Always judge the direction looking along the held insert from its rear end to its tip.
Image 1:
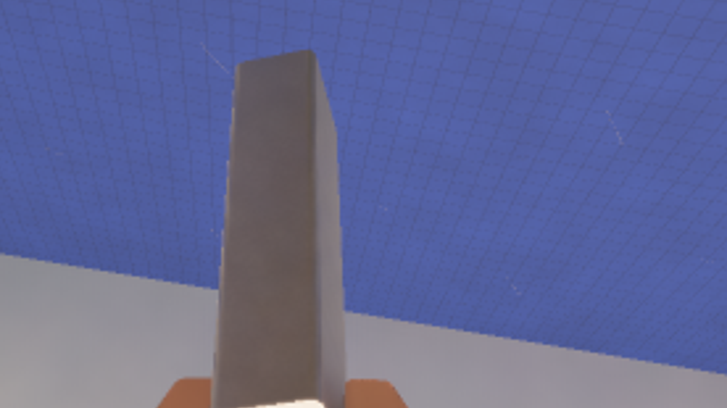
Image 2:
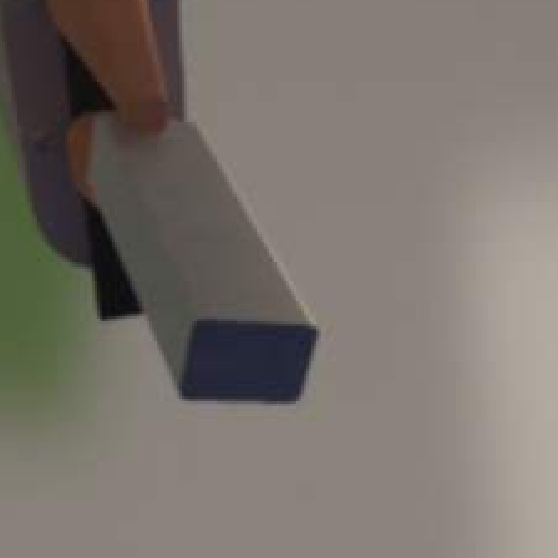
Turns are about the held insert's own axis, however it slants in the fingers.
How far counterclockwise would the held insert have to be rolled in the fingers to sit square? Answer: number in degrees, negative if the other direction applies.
-14
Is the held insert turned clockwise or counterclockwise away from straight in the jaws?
Counterclockwise
